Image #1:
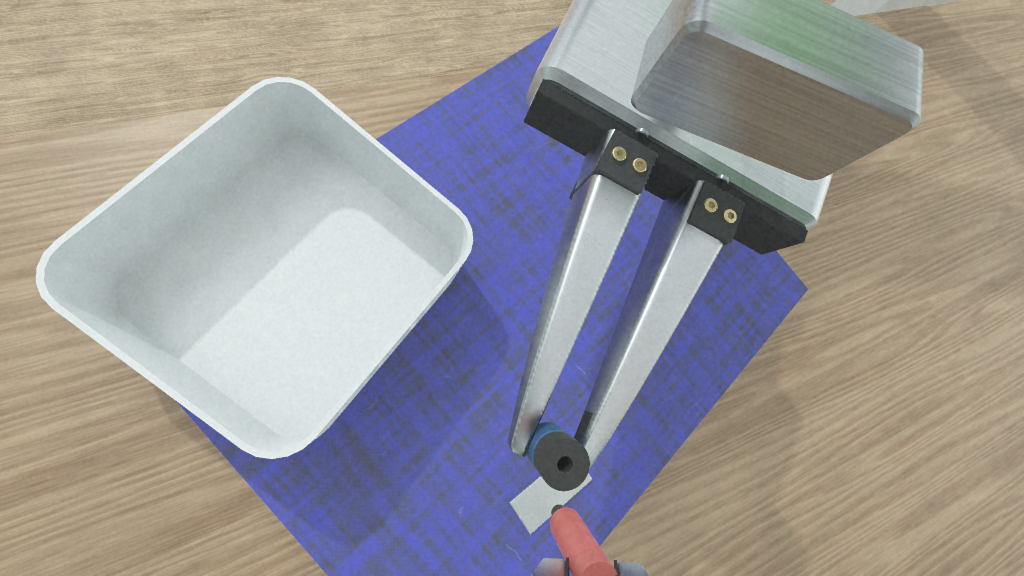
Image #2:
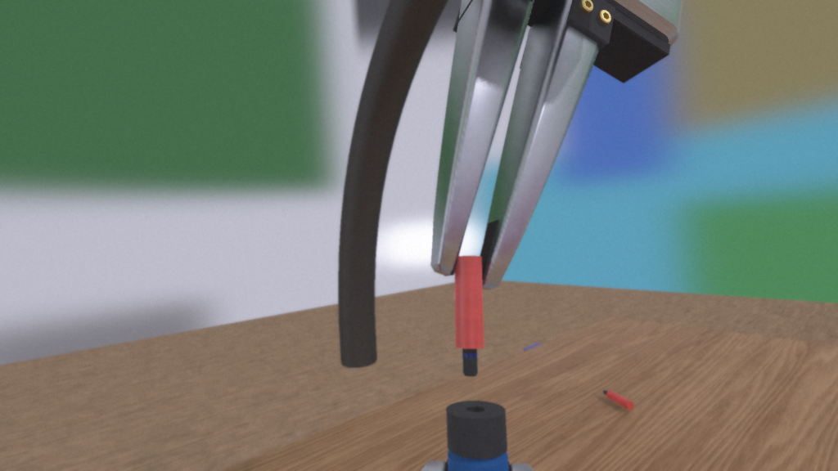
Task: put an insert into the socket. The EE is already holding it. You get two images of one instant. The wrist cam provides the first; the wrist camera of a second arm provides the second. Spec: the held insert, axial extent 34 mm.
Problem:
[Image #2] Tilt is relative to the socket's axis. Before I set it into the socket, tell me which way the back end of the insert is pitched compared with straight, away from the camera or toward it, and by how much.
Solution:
Away from the camera by 2°

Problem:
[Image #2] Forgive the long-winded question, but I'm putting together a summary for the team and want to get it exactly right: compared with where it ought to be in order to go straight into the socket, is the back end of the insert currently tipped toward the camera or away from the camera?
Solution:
Away

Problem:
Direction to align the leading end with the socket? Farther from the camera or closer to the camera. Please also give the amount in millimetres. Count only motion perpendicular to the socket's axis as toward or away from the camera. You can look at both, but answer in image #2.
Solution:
Closer, 11 mm

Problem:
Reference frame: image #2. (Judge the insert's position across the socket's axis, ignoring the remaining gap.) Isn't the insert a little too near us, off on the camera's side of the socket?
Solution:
No

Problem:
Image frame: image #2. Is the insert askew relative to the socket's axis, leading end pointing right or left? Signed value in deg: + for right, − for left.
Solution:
-1

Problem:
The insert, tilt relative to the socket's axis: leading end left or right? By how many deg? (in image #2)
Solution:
Left, 1 degree

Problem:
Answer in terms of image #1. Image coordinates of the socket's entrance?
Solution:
(565, 464)

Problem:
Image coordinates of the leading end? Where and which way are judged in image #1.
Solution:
(558, 510)

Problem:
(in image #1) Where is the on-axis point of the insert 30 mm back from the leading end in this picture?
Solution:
(592, 571)

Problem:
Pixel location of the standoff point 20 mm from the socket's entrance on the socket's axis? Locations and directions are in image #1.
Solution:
(588, 489)

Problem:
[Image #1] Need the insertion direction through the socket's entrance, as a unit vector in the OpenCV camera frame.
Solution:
[-0.17, 0.08, 0.98]

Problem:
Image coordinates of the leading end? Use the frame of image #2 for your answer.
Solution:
(470, 375)

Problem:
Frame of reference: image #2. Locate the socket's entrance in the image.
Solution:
(475, 409)

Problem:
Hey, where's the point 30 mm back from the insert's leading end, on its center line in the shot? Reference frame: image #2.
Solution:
(468, 270)

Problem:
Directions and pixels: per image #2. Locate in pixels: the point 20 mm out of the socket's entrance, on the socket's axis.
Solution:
(472, 328)

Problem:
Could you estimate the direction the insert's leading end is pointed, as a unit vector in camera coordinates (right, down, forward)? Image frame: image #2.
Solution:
[0.00, 0.98, -0.18]

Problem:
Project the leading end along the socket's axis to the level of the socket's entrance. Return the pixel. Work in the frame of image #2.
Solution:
(471, 397)

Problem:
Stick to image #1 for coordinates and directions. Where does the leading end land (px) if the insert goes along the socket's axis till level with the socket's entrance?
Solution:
(552, 502)

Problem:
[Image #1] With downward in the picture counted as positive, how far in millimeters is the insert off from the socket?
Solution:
+10 mm

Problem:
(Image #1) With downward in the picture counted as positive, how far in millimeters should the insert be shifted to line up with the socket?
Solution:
-10 mm

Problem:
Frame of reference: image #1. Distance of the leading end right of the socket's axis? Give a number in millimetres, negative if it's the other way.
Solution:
-4
